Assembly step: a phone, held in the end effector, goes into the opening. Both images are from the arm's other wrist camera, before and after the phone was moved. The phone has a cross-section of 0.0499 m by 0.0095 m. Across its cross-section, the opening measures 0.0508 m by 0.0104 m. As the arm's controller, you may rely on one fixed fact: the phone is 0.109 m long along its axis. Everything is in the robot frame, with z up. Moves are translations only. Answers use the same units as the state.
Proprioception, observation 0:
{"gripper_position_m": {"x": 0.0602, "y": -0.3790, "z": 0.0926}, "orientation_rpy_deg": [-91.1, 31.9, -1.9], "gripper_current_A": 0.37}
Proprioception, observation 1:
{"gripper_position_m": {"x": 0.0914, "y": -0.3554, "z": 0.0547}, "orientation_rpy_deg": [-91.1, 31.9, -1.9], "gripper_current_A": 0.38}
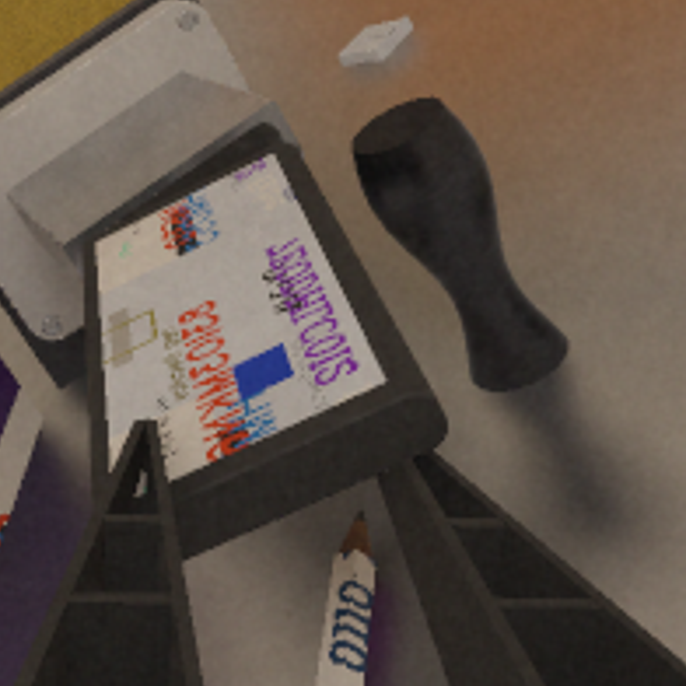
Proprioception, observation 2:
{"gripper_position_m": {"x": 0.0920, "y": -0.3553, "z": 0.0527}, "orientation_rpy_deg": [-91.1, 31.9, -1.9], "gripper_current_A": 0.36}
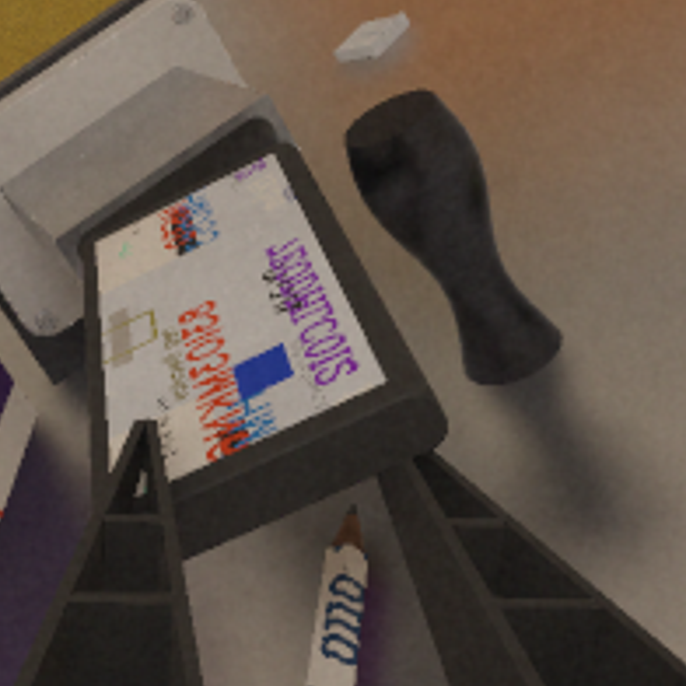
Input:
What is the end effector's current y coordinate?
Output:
-0.3553
